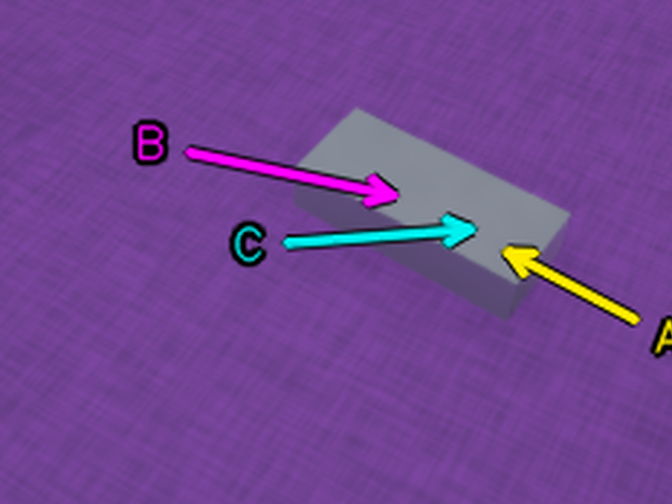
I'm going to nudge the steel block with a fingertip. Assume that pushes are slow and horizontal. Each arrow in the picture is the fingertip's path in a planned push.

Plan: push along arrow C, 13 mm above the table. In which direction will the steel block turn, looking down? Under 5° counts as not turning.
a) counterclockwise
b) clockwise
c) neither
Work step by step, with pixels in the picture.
The push goes from [288, 243] to [470, 229].
In the picture, it goes mostly right.
The center of mass is at [427, 209]. Projected to the push's height, it's at [428, 202].
The push's line passes below the center of mass.
Pushing right, below the center of mass, turns it counterclockwise.
Answer: a
